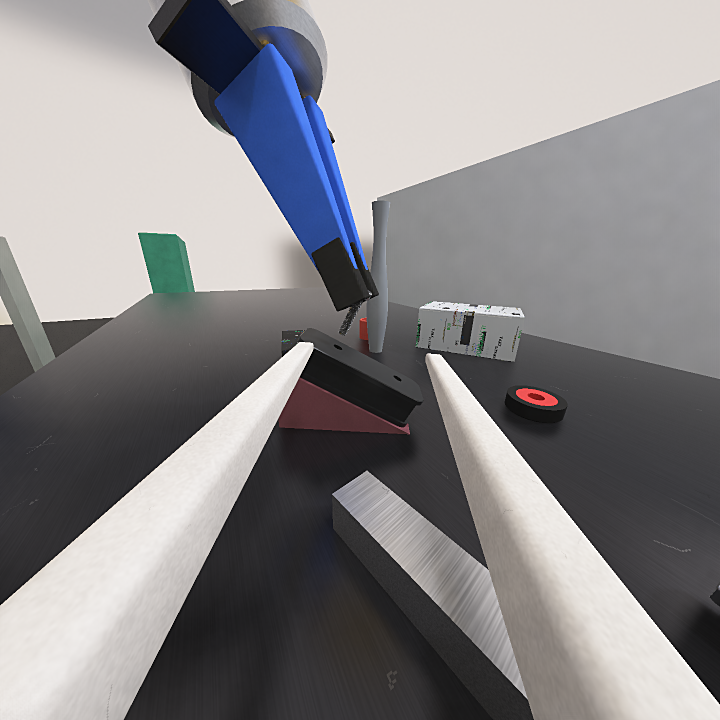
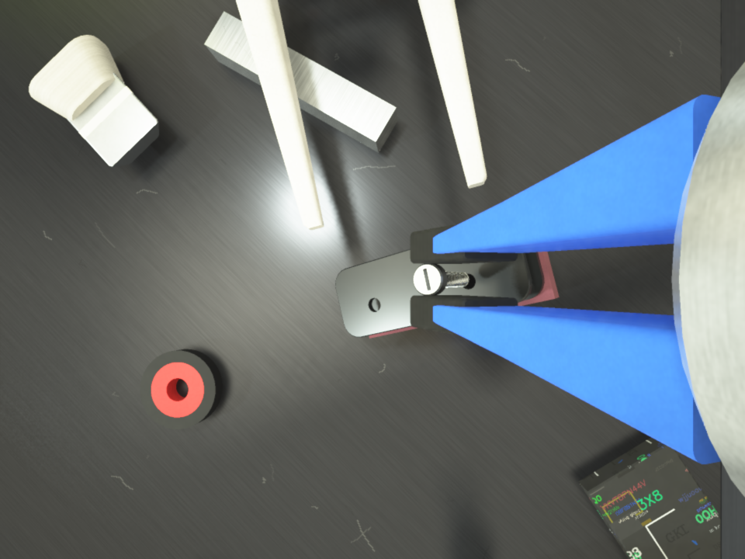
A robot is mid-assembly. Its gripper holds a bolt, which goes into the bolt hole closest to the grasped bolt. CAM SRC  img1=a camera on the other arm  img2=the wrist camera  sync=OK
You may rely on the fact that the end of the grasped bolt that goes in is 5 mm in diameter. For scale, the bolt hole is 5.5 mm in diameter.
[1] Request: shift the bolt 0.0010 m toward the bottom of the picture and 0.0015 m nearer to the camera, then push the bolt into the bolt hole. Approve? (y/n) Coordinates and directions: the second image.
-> No. That move goes the wrong way. Swing the bolt's rear end 3° toward the bottom of the picture, pivoting on its leading end. Move the bolt 0.0010 m toward the bottom of the picture and 0.0015 m further from the camera. Then slide it straight in.
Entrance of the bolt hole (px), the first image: (338, 347)
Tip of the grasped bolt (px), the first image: (342, 333)
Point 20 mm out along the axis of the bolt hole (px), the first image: (354, 316)
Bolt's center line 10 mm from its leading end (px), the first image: (349, 317)
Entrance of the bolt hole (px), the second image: (468, 281)
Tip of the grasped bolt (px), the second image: (462, 279)
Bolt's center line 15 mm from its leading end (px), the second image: (443, 279)
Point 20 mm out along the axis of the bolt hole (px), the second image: (444, 285)
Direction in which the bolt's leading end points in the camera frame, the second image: [0.52, 0.00, 0.86]
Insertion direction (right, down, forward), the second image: [0.52, -0.06, 0.85]
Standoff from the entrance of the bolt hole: 0.0086 m
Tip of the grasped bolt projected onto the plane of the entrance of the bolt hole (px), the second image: (471, 278)
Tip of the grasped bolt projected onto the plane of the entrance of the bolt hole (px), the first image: (335, 346)
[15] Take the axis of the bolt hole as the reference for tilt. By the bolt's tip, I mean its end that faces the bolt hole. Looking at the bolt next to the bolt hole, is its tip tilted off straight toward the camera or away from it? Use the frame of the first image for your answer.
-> Its tip is tilted off away from the camera.
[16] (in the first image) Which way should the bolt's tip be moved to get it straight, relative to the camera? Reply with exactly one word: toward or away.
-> toward
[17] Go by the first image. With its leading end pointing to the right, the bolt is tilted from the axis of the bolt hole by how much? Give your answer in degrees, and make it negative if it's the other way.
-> 1
